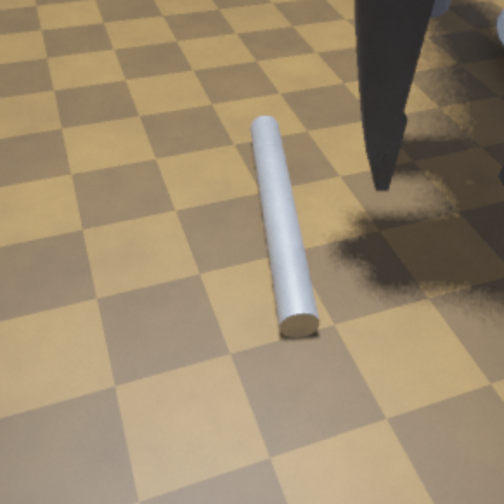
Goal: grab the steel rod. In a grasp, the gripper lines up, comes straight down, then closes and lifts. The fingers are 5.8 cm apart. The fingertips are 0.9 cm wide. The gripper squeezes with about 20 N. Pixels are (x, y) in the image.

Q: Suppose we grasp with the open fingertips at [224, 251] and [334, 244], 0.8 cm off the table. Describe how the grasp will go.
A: It's held firmly, and lifts cleanly.
